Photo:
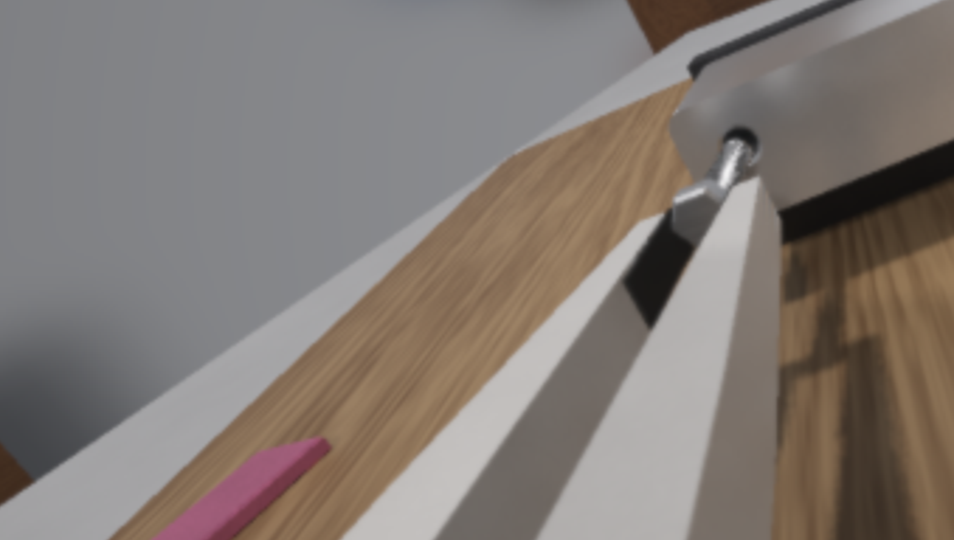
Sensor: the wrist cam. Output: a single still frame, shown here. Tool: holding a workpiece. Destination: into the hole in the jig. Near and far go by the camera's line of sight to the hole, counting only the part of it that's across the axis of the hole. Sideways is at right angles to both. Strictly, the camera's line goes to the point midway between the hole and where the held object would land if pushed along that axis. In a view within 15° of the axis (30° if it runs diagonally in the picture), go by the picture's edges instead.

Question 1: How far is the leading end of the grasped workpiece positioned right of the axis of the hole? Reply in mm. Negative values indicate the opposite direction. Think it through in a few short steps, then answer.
Leading end at (737, 154), hole at (740, 146)
Gap along the axis ≈ 4.1 mm
Pushed straight in, it lands at (739, 146)
Its miss has a component of 0.2 px left
Scale that way ≈ 6.38 px/mm
Offset = 0.2 / 6.38 = 0.0 mm
Final answer: 0.0
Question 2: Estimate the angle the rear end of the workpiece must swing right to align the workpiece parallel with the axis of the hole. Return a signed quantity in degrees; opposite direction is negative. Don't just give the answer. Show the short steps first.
Leading end at (737, 154)
20 mm back along its center line: (710, 203)
If it were straight, that would be at (721, 199)
The difference has a component of 9.2 px left
At about 7.58 px/mm, that's 9.2 / 7.58 = 1.2 mm
Its rear end leans asin(1.2 / 20) = 3° that way, so its leading end points right
Final answer: +3
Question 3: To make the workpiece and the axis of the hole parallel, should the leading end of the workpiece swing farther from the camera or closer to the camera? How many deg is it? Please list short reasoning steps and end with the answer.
If it were straight, the workpiece would be seen about 19° from end-on
It's seen about 22° from end-on
Its rear end leans 22 - 19 = 3° farther from the camera, so its leading end points closer to the camera
Final answer: farther, 3°
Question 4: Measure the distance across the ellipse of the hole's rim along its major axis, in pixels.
38 px
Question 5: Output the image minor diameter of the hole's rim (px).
35 px
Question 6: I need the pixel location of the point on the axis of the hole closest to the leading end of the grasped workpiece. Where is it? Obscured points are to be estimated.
(737, 154)
